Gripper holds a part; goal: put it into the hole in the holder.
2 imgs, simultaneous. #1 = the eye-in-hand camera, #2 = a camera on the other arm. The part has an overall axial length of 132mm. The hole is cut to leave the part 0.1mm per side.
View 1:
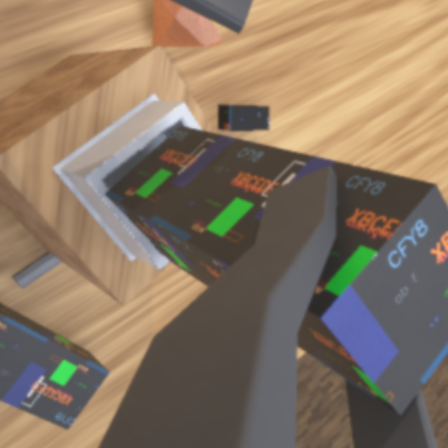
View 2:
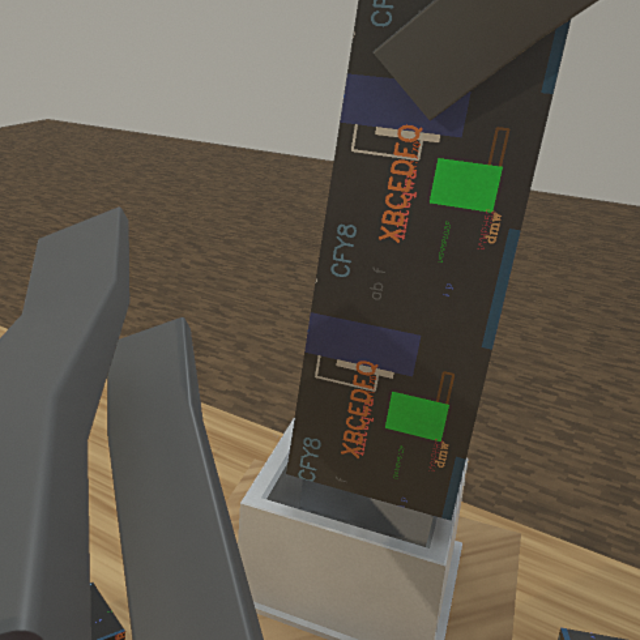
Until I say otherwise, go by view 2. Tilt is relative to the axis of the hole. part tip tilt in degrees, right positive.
-3

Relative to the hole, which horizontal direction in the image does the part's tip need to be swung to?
Right

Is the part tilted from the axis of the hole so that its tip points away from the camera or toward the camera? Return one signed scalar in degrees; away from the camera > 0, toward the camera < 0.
0

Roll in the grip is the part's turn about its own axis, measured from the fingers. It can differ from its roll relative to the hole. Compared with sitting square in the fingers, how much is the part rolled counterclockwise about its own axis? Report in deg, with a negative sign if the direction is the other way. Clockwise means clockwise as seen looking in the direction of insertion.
3

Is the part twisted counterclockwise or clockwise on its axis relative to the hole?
Counterclockwise

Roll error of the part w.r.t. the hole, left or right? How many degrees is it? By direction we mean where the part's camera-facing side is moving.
Right, 5°

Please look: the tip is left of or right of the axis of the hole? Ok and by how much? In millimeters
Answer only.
Right, 3.0 mm

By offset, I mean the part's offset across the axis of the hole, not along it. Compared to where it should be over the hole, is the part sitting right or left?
right

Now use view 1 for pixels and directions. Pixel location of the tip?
(175, 194)

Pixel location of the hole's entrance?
(172, 187)

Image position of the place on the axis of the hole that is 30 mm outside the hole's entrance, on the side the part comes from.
(208, 197)

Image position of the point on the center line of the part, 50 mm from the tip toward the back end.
(237, 223)

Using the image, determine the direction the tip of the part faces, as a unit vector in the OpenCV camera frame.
[-0.62, -0.21, 0.76]

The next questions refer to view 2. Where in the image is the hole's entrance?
(359, 478)

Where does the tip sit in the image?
(374, 455)

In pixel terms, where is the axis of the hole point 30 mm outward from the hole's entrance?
(371, 376)

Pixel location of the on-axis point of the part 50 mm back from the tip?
(409, 275)

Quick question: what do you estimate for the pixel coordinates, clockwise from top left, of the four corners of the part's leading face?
(313, 403), (455, 438), (451, 520), (285, 474)

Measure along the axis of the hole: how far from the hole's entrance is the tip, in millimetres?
7.9 mm

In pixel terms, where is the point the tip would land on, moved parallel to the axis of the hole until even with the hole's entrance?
(371, 481)

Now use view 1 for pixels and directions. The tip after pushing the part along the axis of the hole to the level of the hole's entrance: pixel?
(166, 192)
